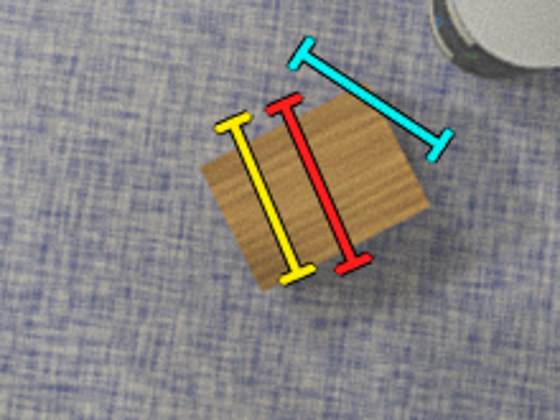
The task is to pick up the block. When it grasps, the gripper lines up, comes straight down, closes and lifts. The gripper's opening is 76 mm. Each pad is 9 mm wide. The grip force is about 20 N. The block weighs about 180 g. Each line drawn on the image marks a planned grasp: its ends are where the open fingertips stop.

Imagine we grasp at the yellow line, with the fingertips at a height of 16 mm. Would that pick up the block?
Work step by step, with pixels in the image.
Open fingertips: [233, 122] and [297, 274]
Way in: clear.
The fingers overlap it by 51 mm from their tips.
Width at the pads: 58 mm
Once gripped, the pads press on it head-on.
Weight: about 180 g
Center of mass: [317, 182], 26 mm horizontally from the middle of where it's gripped
The pads can hold that.
Answer: Yes.
